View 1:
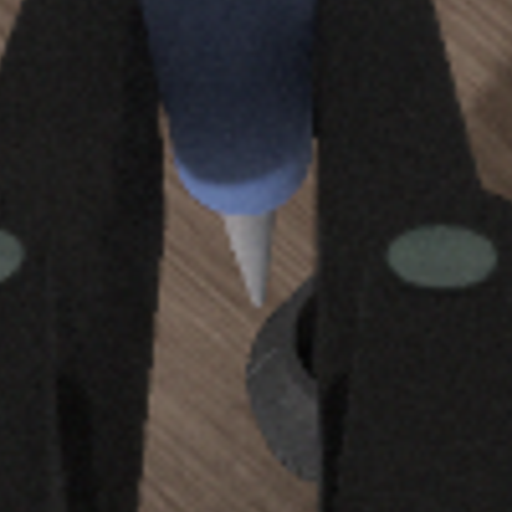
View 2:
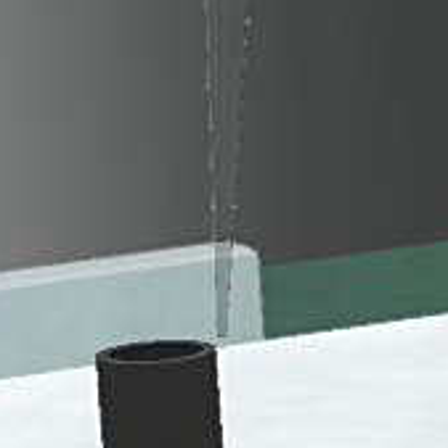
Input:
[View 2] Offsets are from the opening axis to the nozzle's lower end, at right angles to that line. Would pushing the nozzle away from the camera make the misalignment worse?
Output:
Yes

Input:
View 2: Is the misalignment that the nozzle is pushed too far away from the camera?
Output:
Yes

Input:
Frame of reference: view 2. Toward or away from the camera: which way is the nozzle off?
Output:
Away from the camera

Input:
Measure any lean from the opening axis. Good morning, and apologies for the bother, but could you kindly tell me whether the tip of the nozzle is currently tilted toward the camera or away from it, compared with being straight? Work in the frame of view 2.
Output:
Away

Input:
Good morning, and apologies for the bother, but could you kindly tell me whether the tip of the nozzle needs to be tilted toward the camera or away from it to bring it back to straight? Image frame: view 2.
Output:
Toward

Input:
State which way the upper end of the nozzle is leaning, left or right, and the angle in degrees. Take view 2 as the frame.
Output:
Right, 5 degrees

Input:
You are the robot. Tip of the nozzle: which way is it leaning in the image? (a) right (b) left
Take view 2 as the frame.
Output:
b

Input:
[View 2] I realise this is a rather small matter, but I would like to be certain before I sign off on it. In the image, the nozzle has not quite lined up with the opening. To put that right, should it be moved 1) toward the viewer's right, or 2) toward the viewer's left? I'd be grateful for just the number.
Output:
2

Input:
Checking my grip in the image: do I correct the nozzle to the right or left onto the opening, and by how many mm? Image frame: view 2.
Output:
Left, 7.6 mm
